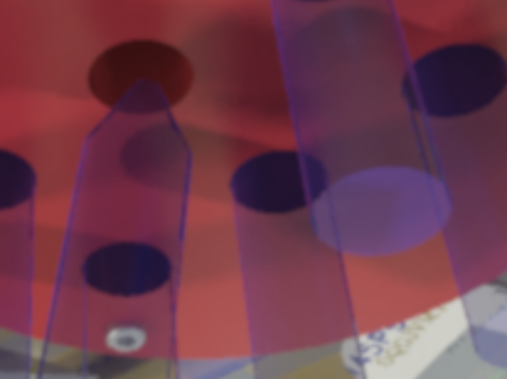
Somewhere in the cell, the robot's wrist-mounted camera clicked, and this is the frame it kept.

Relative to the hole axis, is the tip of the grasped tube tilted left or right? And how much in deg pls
Right, 8°
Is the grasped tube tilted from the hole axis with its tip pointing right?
Yes
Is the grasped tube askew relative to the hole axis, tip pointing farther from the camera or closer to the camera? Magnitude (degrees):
Farther, 3°
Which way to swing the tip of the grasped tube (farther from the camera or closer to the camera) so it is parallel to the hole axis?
Closer
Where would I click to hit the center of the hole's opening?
x=140, y=78
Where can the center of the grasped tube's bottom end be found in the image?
x=147, y=89
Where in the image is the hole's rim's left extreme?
x=87, y=81
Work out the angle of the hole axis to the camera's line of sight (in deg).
45°
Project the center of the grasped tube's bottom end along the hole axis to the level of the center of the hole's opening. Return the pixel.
x=146, y=78
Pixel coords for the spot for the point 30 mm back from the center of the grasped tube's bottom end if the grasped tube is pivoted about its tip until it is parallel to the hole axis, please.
x=160, y=295
